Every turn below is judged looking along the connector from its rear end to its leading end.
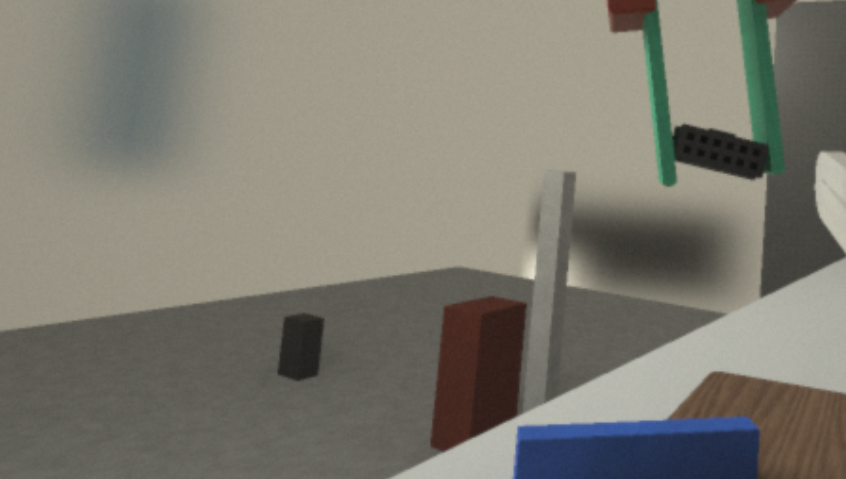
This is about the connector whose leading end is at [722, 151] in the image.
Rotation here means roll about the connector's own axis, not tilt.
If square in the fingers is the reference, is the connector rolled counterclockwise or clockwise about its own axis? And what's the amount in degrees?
counterclockwise, 20°
